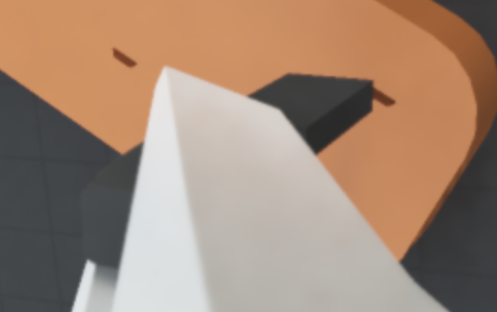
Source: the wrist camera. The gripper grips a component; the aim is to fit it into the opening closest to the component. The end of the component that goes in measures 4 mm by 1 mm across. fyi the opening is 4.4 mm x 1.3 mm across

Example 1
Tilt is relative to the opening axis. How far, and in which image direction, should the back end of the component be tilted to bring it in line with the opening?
2° to the left

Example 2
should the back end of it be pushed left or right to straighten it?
left

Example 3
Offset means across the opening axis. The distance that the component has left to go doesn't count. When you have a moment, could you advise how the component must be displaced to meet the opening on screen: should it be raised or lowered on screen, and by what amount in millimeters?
Lowered, 2.8 mm

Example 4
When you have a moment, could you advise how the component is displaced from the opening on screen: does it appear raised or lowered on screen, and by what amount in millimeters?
Raised, 2.8 mm

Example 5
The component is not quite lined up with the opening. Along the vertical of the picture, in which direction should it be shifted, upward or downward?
Downward

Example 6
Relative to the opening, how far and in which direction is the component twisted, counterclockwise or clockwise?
It's twisted 28° counterclockwise.

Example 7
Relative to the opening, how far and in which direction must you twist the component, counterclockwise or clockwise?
Twist it 28° clockwise.

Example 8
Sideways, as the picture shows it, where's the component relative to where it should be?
Too far left

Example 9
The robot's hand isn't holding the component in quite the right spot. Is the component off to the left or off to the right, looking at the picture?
It's off to the left.
